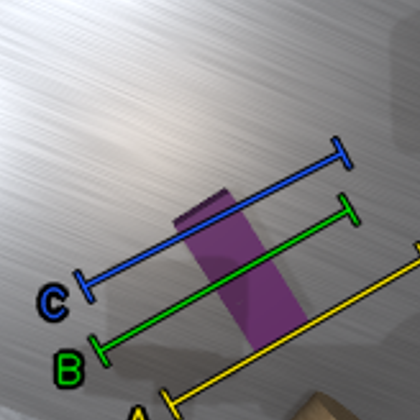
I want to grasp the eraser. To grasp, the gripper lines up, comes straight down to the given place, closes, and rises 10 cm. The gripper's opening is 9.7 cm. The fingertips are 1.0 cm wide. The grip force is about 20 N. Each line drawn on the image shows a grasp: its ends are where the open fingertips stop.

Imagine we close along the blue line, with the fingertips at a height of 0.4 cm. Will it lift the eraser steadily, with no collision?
Yes
